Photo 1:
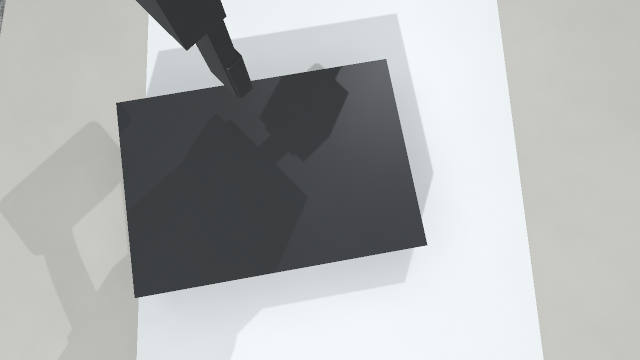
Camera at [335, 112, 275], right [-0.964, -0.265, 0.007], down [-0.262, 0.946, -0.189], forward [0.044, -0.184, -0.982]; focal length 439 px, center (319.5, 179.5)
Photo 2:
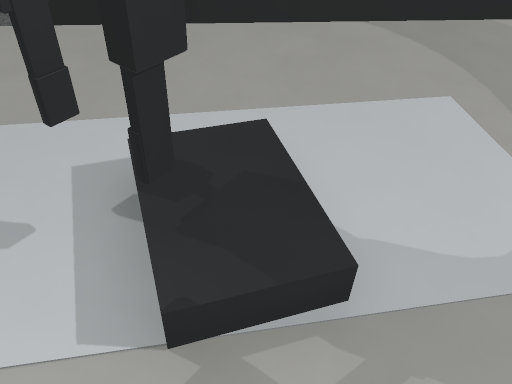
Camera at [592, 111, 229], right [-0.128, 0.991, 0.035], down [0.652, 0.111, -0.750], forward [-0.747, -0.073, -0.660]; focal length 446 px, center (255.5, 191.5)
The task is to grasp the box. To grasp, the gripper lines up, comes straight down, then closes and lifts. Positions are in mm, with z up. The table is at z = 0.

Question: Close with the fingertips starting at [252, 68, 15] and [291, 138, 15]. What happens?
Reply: The fingers miss it, and close on air.
